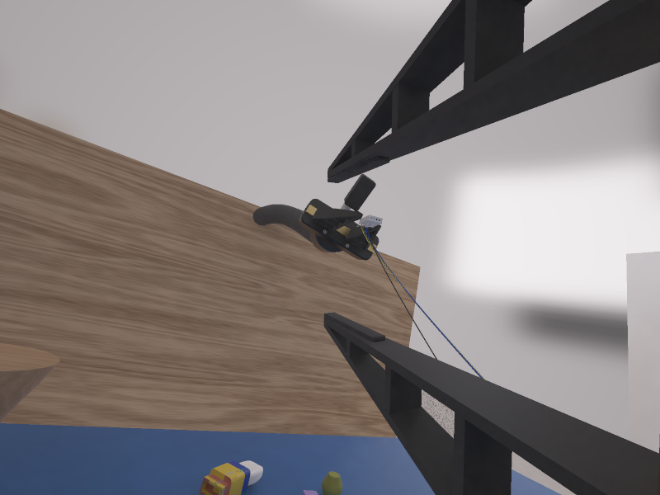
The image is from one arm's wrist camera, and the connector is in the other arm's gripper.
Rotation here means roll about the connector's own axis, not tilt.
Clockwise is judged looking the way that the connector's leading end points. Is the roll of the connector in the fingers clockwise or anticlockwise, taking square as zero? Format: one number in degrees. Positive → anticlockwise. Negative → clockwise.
-16
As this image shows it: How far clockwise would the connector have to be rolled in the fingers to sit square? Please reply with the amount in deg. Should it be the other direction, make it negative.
16
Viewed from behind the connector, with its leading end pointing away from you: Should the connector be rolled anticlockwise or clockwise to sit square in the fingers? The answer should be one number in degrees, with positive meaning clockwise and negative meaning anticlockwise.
-16
